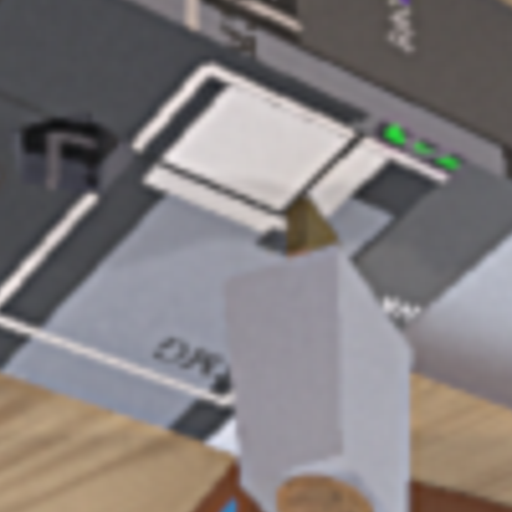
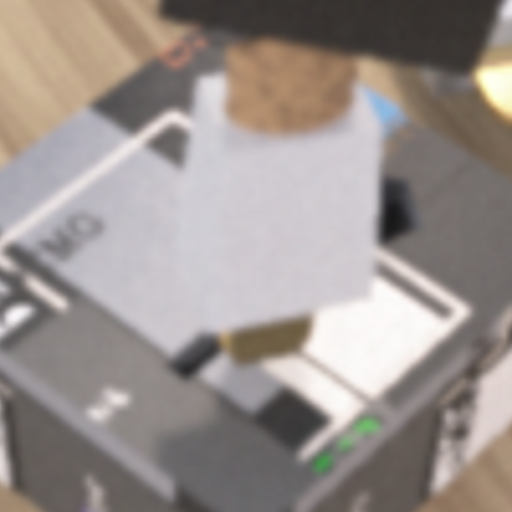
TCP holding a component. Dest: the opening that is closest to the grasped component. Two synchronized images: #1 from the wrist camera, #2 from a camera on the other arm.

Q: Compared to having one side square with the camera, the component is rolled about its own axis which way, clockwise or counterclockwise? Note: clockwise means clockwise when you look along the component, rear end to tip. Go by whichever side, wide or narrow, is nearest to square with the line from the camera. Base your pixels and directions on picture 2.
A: Counterclockwise
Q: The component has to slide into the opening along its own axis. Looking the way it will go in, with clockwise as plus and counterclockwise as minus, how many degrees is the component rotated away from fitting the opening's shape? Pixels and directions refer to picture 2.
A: +30°
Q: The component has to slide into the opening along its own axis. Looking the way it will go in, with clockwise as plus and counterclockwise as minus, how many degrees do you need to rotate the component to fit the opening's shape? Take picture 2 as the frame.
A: -30°
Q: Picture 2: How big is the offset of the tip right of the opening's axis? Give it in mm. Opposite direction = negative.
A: 4.3
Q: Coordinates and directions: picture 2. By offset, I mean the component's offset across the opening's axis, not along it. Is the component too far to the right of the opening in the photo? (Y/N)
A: Y
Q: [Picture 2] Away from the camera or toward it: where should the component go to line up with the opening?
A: Away from it
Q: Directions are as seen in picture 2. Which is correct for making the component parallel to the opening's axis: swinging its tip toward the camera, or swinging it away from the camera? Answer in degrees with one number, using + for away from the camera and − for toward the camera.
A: 0
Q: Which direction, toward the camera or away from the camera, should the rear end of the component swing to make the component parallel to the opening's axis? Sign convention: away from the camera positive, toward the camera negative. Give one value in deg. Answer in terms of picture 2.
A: 0
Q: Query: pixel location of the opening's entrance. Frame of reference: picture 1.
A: (307, 254)
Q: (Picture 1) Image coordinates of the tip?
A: (316, 217)
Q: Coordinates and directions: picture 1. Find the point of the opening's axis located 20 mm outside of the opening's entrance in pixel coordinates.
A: (317, 479)
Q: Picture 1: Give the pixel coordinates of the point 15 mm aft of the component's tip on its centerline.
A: (321, 381)
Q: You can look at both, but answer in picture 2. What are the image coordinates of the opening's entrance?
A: (209, 344)
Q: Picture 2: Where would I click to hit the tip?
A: (265, 355)
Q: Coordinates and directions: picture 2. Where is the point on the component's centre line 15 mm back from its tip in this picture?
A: (278, 217)
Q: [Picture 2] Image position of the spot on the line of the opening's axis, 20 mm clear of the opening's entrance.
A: (211, 154)
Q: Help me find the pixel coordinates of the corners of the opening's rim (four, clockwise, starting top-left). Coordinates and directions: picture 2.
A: (163, 363), (230, 308), (253, 325), (187, 380)
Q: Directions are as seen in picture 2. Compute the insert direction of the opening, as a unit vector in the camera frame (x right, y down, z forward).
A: [-0.05, 0.53, 0.85]
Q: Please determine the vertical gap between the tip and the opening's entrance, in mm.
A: 0.2
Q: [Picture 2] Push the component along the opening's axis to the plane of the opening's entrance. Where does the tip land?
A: (264, 356)
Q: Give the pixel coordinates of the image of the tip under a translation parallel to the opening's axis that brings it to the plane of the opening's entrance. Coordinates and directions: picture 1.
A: (315, 215)
